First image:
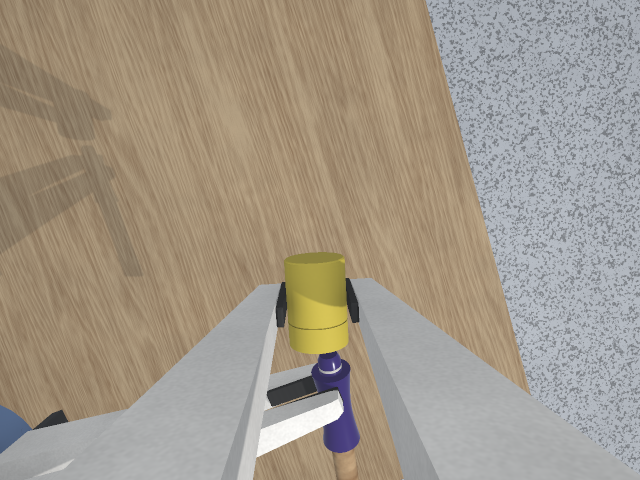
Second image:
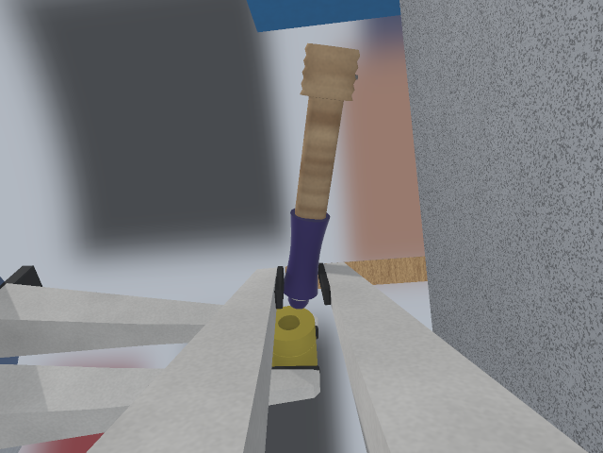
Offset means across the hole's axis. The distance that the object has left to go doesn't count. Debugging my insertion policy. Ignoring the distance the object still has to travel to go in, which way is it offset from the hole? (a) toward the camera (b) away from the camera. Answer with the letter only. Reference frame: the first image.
b
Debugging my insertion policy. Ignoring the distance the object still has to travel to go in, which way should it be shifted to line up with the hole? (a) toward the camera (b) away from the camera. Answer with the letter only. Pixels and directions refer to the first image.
a
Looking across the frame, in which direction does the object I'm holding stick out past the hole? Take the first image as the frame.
To the right.
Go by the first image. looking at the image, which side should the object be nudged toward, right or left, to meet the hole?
left
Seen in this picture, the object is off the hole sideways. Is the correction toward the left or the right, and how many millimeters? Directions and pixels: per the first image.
Toward the left, 2.4 mm
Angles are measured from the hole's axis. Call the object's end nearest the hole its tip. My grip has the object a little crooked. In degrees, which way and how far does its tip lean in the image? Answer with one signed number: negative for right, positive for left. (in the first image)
5.1°
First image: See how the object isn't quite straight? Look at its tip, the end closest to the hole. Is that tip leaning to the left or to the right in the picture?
Left
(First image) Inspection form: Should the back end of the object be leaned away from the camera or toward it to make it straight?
The back end should be leaned 10.6° toward the camera.
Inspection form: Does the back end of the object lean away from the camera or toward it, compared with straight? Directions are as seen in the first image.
The back end leans 10.6° away from the camera.
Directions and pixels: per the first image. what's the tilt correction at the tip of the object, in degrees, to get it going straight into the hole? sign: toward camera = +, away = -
-10.6°
